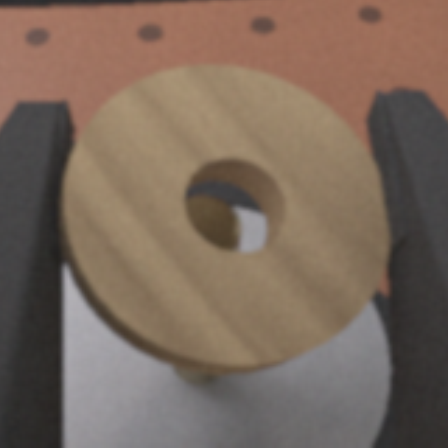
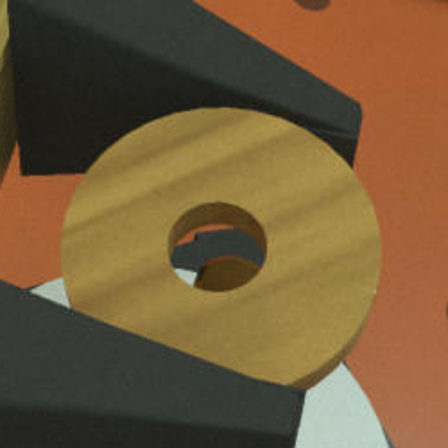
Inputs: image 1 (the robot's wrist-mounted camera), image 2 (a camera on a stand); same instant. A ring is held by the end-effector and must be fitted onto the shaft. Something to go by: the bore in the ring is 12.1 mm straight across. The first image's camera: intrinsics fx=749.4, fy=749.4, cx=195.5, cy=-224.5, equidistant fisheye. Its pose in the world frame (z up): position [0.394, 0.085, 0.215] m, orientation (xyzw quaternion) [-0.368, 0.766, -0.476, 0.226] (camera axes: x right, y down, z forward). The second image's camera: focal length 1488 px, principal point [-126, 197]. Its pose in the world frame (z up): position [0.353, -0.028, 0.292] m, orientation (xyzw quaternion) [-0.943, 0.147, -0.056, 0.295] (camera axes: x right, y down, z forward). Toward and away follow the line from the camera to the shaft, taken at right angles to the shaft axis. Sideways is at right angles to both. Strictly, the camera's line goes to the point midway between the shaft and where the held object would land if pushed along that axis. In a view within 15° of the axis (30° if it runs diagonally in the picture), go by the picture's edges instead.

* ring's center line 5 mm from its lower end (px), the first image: [230, 210]
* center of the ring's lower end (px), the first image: [219, 224]
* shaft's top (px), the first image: [202, 224]
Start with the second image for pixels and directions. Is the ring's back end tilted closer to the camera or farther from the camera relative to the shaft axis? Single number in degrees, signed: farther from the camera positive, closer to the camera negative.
-15
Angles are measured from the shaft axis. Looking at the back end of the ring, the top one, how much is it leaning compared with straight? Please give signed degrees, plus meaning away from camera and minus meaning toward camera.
-15°
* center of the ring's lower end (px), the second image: [217, 267]
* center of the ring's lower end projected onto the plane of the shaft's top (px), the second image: [208, 290]
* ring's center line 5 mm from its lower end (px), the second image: [217, 252]
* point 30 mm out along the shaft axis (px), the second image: [292, 148]
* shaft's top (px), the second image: [235, 286]
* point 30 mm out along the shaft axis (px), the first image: [205, 80]
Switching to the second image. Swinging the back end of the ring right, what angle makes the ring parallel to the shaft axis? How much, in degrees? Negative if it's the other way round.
8
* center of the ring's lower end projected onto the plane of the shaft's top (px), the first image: [217, 244]
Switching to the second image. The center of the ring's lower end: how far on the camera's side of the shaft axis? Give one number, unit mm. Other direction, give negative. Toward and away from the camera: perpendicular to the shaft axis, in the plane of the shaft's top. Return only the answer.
2.2
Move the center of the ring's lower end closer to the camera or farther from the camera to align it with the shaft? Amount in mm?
2.2 mm farther
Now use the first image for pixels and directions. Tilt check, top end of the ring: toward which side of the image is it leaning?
Right
